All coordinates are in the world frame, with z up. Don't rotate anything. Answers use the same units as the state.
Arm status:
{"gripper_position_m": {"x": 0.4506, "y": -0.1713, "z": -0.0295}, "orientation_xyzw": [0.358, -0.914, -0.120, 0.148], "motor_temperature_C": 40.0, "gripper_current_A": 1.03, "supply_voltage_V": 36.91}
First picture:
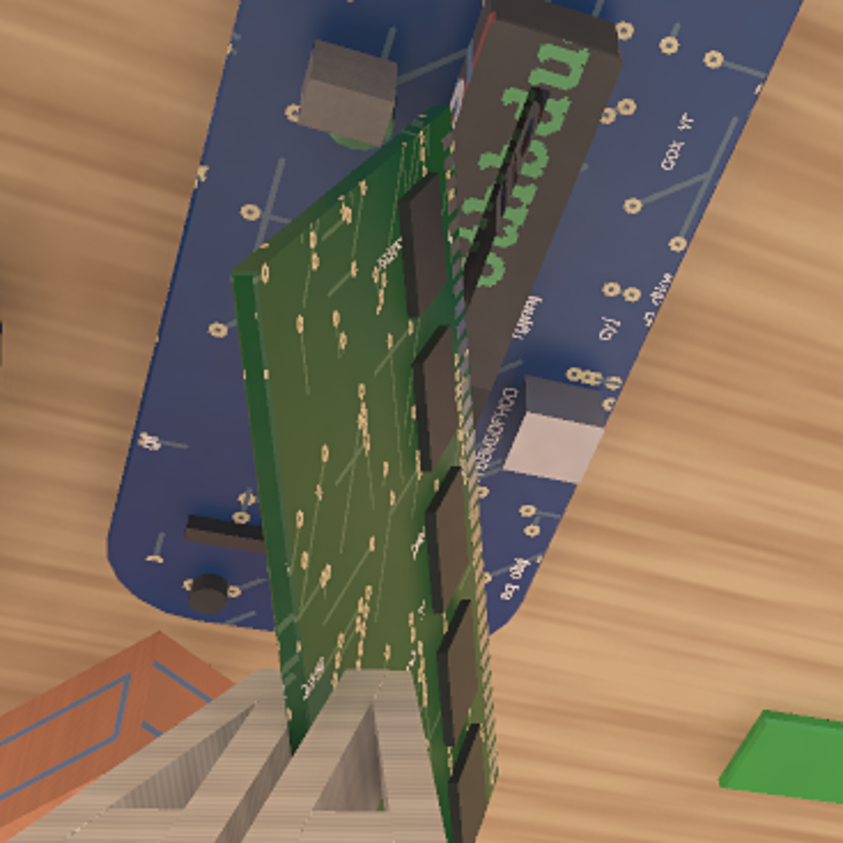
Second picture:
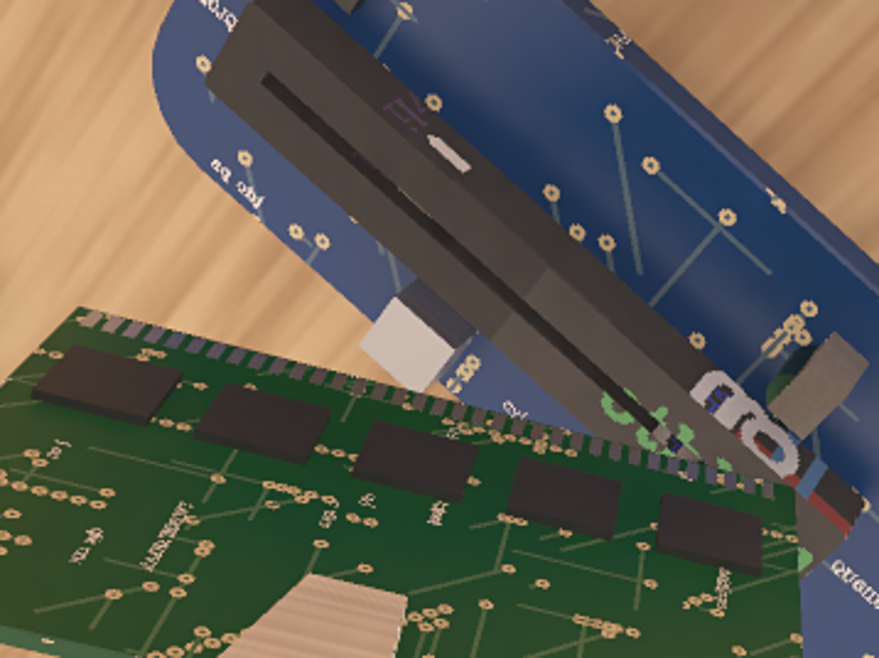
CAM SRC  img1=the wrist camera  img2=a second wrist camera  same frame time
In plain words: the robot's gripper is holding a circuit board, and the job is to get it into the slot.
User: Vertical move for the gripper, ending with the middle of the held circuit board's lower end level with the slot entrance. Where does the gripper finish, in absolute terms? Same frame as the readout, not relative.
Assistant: {"x": 0.4506, "y": -0.1713, "z": -0.0450}

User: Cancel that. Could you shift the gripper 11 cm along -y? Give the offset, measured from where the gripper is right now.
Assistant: {"x": 0.0000, "y": -0.1100, "z": 0.0000}
